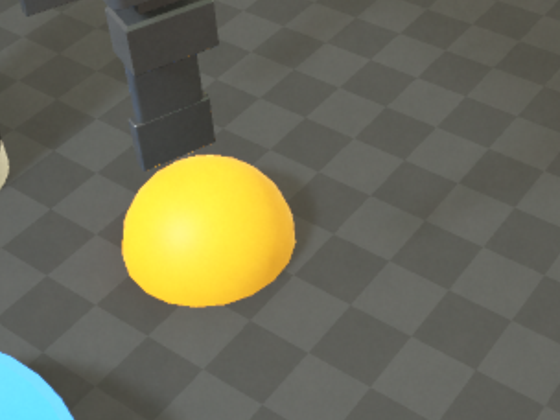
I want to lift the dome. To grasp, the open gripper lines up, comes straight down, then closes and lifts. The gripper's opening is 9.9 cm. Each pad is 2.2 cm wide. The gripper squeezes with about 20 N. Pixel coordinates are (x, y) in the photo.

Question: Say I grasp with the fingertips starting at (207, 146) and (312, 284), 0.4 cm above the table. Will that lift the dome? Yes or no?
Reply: Yes
